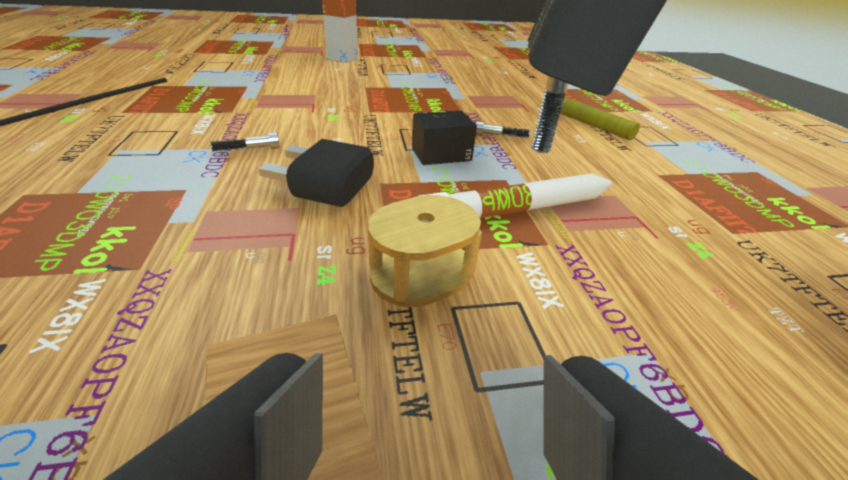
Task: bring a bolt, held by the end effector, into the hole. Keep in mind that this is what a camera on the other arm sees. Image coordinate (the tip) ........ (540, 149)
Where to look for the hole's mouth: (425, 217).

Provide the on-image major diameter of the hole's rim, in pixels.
18
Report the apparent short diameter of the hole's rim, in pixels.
10
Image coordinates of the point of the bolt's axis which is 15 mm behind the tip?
(553, 100)
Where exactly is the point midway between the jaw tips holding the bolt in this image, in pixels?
(564, 65)
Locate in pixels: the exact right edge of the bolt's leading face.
(550, 150)
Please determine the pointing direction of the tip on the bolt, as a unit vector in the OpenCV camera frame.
[-0.06, 0.79, 0.61]
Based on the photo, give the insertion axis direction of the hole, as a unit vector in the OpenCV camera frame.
[-0.06, 0.79, 0.61]
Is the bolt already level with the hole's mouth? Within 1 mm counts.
No
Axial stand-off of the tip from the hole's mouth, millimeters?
28.4 mm
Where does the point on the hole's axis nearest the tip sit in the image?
(431, 141)
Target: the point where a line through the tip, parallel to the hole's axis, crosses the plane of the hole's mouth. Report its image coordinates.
(521, 224)
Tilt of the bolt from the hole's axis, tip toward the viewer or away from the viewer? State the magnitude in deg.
0°
